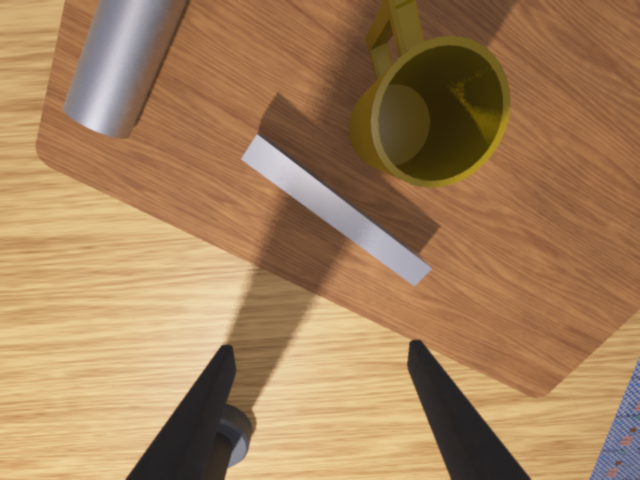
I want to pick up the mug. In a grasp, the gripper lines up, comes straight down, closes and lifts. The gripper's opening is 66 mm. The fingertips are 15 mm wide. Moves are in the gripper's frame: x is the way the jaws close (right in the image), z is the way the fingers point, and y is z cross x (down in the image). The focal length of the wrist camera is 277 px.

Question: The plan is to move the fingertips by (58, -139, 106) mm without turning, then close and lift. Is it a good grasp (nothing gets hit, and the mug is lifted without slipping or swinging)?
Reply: Yes.

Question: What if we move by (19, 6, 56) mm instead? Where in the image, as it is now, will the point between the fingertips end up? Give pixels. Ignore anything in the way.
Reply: (353, 293)

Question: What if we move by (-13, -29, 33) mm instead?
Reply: (291, 252)
